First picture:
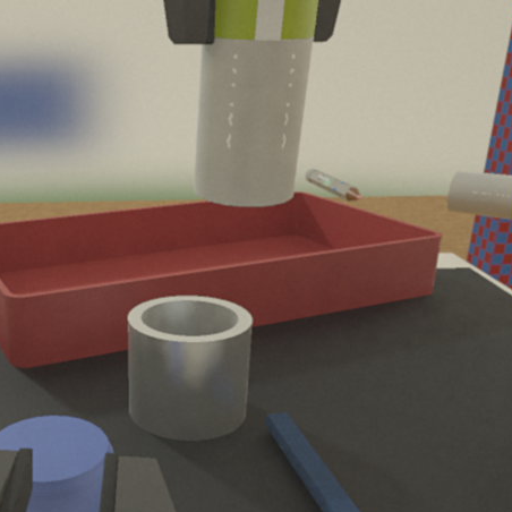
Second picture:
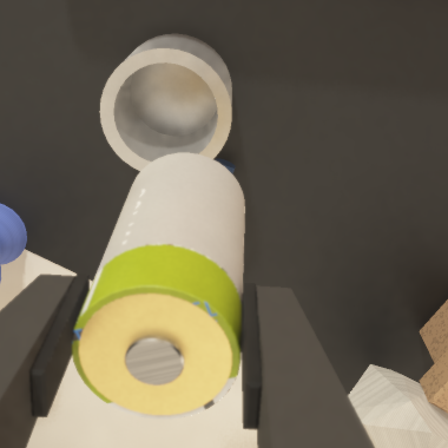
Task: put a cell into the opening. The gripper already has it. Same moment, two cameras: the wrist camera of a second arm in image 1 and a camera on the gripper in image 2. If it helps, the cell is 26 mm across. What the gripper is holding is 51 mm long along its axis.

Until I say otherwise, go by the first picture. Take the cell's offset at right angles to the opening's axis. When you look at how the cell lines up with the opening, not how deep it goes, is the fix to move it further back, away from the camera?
Yes
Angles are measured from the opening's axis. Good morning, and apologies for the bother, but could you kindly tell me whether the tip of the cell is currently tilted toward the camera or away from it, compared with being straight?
Away
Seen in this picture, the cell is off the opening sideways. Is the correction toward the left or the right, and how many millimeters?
Toward the left, 13 mm
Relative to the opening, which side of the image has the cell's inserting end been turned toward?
Left
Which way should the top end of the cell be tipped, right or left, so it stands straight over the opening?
It should be tipped left.
